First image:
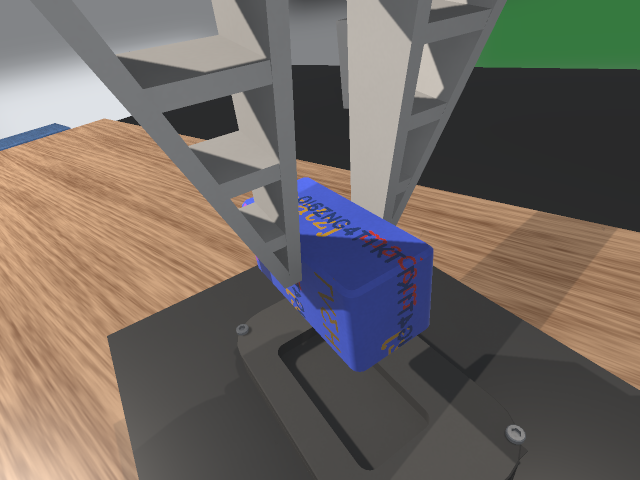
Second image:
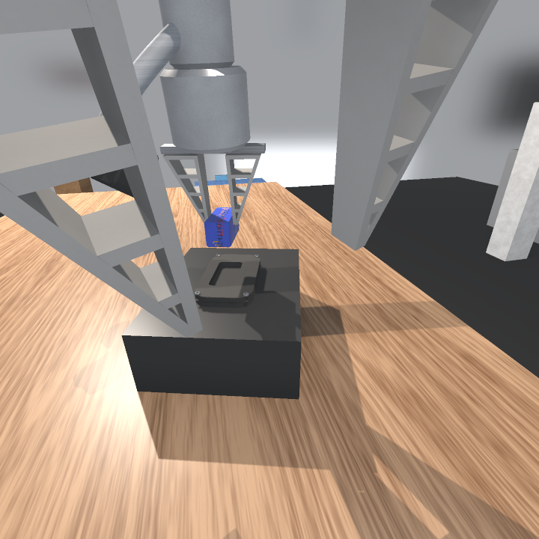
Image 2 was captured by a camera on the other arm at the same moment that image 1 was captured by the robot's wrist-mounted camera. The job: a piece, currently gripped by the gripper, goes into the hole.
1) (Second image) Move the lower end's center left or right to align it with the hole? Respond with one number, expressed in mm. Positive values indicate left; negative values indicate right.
0.5
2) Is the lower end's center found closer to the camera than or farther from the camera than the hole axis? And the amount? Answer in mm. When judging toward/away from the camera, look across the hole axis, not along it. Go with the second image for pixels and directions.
farther, 0.5 mm
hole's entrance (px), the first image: (345, 380)
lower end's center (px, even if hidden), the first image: (333, 292)
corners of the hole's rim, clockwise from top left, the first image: (274, 349), (330, 316), (435, 419), (367, 476)
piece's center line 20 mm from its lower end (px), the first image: (324, 233)
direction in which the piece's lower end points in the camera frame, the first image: [0.12, 0.82, 0.56]
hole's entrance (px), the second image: (226, 272)
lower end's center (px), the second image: (224, 237)
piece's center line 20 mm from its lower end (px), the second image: (222, 218)
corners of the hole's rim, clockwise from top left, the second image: (219, 261), (242, 262), (234, 285), (207, 285)
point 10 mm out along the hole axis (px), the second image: (225, 264)
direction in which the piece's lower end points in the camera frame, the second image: [0.01, 0.90, 0.44]
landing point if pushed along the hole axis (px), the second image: (227, 272)
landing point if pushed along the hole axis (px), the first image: (345, 378)
